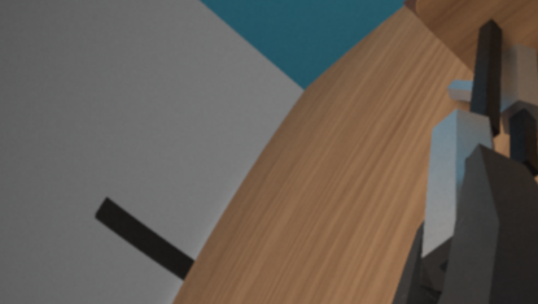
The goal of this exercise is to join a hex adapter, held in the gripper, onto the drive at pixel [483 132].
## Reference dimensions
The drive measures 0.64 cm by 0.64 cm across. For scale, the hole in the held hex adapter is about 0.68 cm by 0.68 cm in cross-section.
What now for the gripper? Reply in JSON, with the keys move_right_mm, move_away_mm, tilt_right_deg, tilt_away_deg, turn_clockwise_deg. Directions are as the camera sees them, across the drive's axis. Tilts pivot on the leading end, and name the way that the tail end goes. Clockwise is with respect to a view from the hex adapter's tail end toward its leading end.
{"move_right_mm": 4.7, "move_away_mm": 6.5, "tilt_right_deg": -4, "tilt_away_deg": 4, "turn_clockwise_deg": 0}
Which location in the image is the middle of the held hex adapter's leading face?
[463, 136]
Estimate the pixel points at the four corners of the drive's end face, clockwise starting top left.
[466, 131], [484, 117], [501, 133], [482, 146]
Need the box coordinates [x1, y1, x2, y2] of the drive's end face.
[466, 117, 501, 146]
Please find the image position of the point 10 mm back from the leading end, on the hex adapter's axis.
[464, 159]
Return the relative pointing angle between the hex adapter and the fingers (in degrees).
6°
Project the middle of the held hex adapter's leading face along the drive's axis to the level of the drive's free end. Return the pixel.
[467, 109]
